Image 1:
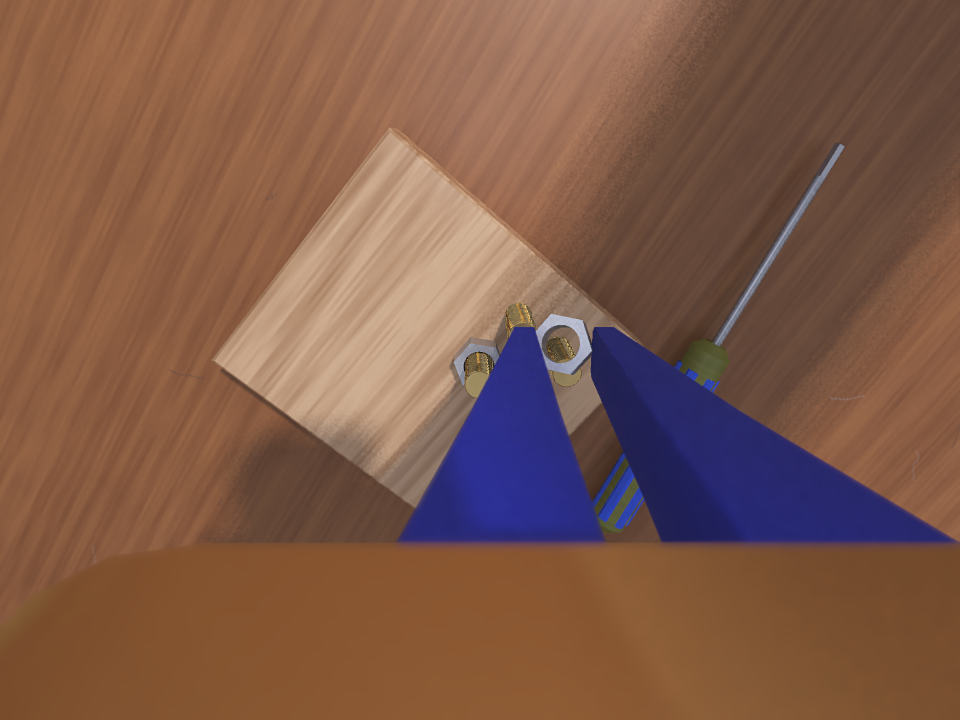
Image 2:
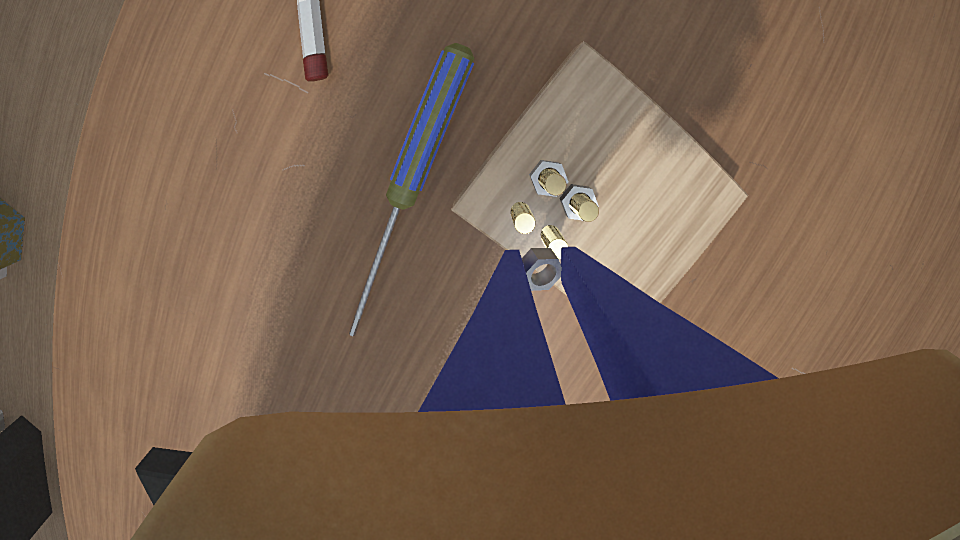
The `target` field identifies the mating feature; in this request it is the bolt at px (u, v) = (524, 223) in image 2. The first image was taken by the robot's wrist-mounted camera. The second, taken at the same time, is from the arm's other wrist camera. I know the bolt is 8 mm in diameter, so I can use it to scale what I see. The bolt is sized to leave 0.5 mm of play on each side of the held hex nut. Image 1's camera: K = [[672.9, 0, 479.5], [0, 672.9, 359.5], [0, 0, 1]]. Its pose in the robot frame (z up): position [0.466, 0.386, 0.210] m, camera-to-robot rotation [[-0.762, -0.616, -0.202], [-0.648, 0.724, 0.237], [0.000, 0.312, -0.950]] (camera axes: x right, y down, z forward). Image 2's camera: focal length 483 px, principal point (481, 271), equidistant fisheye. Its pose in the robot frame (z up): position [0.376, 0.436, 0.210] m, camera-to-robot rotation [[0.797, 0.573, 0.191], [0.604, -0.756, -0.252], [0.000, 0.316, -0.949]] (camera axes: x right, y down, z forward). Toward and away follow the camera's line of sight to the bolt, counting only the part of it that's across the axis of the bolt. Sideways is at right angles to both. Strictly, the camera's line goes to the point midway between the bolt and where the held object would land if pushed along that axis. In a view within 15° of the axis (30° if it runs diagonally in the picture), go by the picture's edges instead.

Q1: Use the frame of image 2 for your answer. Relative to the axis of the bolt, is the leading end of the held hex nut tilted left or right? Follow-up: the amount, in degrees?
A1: Left, 8°

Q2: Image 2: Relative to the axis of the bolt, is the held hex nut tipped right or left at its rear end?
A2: Right

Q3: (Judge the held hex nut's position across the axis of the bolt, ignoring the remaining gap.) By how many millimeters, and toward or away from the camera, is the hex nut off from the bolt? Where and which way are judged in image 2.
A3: 11 mm away from the camera.

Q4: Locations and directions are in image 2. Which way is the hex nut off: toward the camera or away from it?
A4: Away from the camera, 11 mm.

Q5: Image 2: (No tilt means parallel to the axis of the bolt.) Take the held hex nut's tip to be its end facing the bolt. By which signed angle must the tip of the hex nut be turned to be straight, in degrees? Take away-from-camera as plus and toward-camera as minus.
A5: +24°

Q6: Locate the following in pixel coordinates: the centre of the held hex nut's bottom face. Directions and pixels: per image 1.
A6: (564, 345)

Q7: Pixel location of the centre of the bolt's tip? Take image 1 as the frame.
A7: (567, 373)

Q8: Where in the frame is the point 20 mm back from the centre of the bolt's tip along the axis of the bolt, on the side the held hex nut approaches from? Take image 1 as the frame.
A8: (577, 401)

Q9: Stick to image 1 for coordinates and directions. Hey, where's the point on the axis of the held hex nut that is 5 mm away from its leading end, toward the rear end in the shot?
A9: (561, 344)

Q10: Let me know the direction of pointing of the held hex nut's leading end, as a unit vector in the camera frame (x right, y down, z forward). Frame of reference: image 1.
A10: [0.27, 0.05, 0.96]

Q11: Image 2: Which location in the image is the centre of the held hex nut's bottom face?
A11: (536, 263)

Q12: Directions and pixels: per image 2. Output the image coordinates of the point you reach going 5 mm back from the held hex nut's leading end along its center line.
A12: (541, 271)

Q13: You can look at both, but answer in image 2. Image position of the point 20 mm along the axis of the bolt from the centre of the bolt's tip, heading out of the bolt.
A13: (530, 237)

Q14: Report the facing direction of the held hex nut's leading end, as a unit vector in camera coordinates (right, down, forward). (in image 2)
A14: [-0.28, -0.60, 0.75]

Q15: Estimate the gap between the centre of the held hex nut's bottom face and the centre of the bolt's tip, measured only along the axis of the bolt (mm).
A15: 12 mm

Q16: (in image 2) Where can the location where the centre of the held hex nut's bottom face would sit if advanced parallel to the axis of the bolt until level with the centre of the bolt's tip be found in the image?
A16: (532, 253)

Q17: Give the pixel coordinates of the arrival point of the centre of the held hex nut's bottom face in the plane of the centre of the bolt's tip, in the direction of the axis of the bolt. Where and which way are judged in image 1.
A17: (559, 332)
